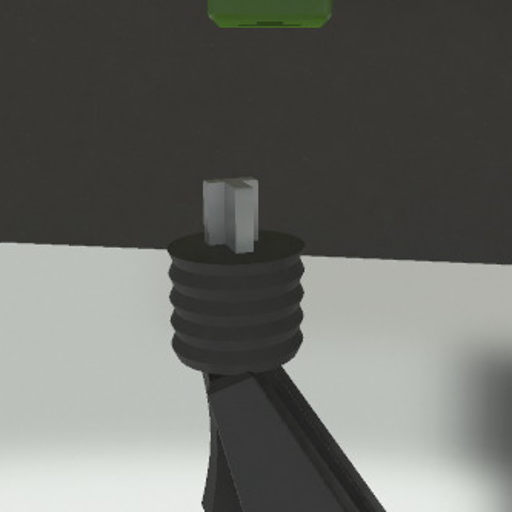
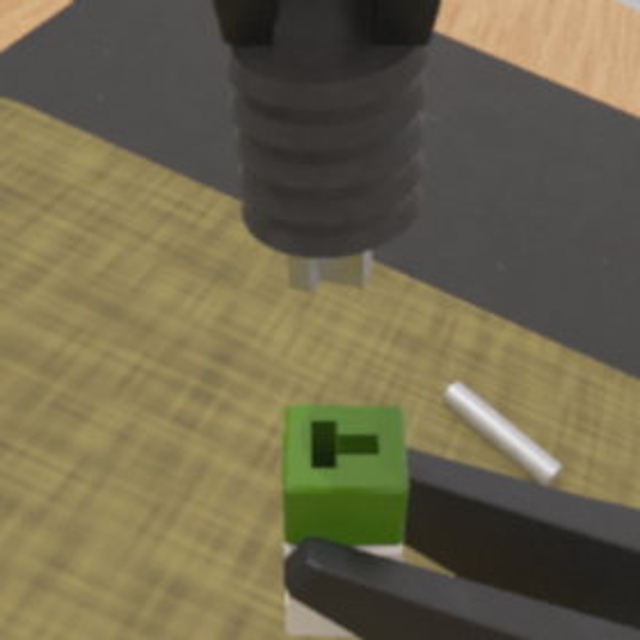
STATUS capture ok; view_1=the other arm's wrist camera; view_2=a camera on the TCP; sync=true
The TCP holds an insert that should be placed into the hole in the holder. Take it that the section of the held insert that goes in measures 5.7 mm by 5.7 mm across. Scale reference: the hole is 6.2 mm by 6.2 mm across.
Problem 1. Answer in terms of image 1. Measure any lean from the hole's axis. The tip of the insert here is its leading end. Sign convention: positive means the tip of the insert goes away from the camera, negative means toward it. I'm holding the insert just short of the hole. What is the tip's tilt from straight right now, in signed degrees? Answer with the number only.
-2
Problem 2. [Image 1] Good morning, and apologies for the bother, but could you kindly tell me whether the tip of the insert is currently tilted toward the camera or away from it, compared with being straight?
Toward
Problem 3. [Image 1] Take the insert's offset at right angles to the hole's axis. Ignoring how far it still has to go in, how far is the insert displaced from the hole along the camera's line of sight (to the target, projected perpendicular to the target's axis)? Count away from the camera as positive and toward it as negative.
+1.3 mm
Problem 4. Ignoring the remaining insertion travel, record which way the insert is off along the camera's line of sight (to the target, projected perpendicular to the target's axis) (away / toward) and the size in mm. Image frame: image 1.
Away, 1.3 mm
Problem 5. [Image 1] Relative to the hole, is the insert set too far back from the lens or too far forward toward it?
Too far back from the lens, 1.3 mm.
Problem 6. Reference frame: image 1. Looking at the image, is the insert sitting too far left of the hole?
Yes
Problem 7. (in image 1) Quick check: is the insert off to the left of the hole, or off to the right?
It's off to the left.
